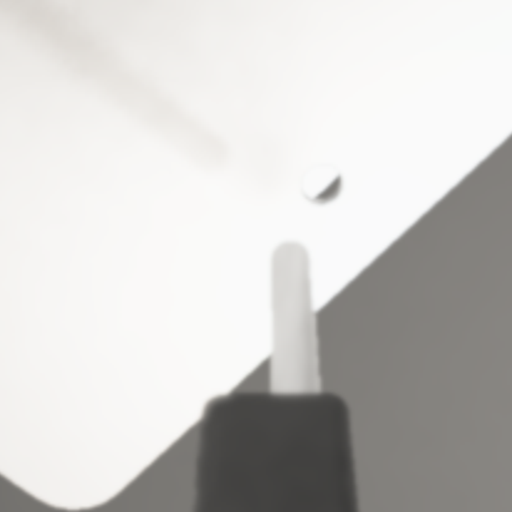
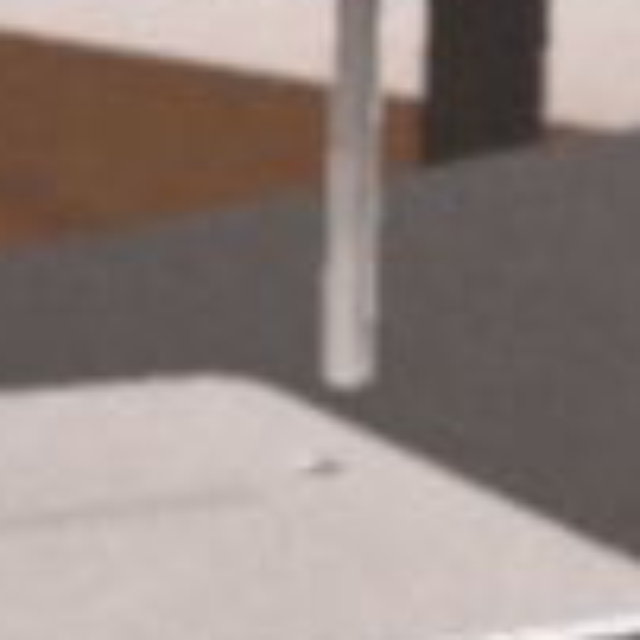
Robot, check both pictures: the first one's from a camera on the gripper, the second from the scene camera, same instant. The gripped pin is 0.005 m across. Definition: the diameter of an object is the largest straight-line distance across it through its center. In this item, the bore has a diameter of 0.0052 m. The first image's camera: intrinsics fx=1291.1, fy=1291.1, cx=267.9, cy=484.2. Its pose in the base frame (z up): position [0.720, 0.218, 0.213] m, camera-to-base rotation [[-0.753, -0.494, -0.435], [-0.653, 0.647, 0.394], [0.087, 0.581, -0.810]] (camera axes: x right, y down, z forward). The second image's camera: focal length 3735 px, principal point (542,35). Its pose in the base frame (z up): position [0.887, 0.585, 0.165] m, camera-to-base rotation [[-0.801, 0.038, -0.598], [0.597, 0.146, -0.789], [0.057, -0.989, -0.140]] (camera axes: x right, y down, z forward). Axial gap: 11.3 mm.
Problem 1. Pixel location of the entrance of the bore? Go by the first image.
(322,185)

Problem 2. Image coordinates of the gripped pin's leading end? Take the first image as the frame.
(290,255)

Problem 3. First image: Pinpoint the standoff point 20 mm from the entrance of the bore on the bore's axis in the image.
(343,254)

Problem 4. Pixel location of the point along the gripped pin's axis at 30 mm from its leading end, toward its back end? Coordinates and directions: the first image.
(294,385)

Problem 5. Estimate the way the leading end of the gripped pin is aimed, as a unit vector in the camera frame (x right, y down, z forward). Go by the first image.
[0.00, -0.58, 0.81]

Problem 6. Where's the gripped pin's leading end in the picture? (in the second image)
(347,380)

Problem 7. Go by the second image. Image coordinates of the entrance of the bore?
(319,467)

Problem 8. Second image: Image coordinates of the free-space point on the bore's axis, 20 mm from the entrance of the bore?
(327,288)

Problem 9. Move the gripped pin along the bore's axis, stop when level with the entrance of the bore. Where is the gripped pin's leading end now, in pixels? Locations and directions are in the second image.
(342,483)

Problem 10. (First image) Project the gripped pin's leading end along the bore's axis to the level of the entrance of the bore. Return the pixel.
(281,216)

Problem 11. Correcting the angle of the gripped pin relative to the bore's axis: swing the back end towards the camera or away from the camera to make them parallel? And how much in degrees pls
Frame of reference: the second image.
Away, 5°

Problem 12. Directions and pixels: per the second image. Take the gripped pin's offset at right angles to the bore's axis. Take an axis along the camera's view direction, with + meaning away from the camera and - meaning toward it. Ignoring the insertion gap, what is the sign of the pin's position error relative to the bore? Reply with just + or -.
-

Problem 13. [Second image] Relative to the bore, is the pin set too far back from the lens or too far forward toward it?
Too far forward toward the lens, 6.0 mm.
